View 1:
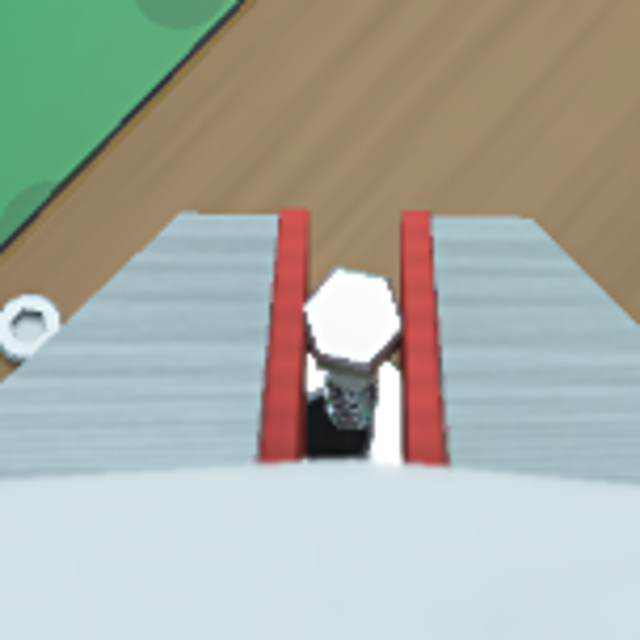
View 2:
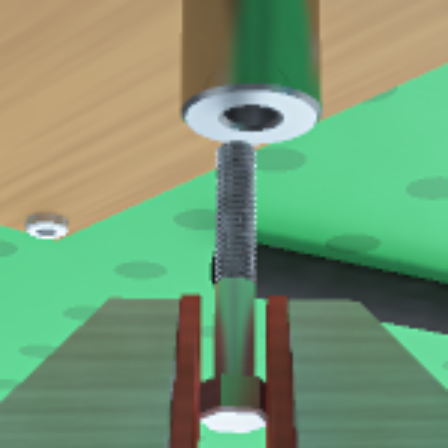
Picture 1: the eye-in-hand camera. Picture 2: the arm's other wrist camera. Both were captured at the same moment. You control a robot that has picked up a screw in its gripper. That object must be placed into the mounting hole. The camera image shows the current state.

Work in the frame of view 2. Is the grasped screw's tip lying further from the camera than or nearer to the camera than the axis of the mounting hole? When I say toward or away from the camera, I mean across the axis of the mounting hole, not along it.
Further
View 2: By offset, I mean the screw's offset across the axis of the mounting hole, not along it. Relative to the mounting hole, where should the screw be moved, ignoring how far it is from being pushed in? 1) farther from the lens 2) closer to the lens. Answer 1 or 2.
2
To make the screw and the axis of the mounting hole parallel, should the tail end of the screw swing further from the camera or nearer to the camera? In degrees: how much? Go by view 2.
4° further
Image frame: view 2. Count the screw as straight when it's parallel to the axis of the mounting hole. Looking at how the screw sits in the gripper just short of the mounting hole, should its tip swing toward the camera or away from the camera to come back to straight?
Its tip should swing 4° toward the camera.
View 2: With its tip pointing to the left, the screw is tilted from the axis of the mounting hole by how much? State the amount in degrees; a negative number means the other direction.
-1
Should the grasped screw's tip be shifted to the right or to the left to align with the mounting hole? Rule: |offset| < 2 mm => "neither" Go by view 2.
neither
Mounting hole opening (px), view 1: [332, 427]
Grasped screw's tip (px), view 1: [351, 405]
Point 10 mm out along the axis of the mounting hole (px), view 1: [329, 376]
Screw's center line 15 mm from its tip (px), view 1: [352, 345]
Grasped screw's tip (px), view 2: [236, 148]
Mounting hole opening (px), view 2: [251, 118]
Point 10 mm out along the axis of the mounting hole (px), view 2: [251, 244]
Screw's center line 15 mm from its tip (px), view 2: [234, 337]
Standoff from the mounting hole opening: 2.2 mm
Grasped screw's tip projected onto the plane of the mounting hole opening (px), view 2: [236, 122]
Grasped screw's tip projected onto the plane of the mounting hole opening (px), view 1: [352, 415]
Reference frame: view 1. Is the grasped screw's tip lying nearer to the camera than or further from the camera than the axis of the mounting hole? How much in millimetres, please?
0.6 mm further
